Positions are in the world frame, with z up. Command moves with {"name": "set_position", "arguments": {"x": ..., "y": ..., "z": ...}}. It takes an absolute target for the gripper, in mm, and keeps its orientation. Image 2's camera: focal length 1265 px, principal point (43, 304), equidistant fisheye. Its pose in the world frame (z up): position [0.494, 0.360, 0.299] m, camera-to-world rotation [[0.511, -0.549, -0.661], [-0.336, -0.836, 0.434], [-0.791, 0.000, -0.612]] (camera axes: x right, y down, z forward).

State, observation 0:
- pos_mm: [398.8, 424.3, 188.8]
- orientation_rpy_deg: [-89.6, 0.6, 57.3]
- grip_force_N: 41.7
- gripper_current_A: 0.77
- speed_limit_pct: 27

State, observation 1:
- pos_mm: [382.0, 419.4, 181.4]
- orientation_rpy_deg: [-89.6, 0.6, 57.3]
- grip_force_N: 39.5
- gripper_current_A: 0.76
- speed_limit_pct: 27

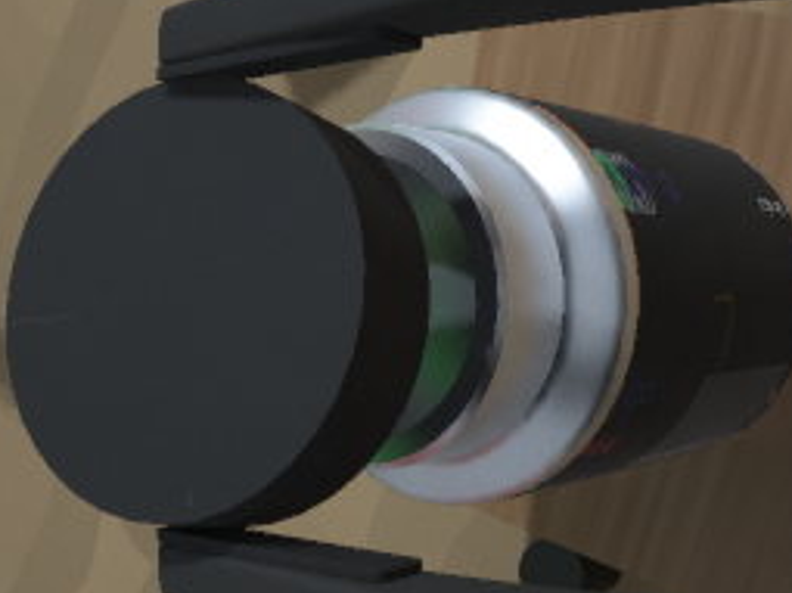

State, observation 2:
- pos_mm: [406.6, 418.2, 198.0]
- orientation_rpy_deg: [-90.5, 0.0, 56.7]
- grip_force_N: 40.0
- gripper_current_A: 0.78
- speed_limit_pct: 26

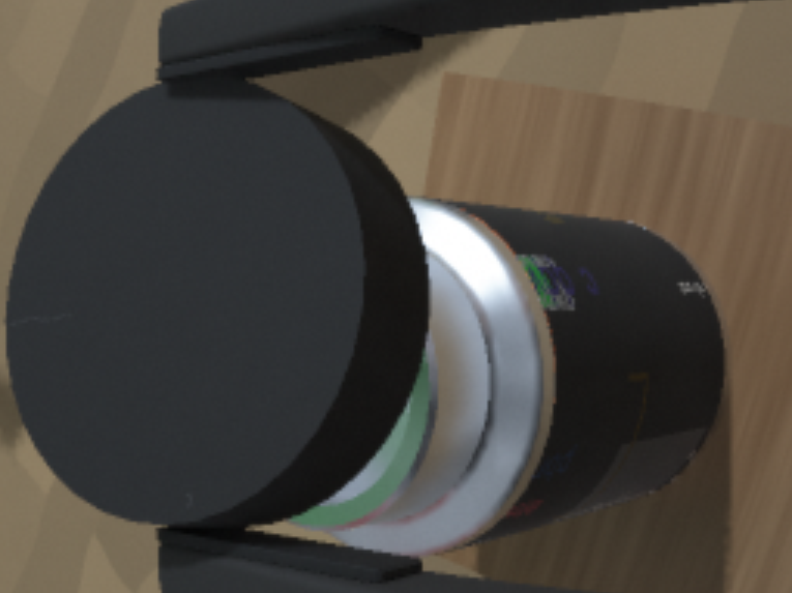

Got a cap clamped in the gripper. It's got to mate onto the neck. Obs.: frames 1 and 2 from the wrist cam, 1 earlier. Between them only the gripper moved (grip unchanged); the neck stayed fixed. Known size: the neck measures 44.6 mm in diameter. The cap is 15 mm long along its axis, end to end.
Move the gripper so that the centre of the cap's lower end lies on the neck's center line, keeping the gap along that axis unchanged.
{"name": "set_position", "arguments": {"x": 386.2, "y": 419.1, "z": 198.0}}

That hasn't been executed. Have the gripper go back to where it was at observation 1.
{"name": "set_position", "arguments": {"x": 382.0, "y": 419.4, "z": 181.4}}

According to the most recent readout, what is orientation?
[-90.5, 0.0, 56.7]
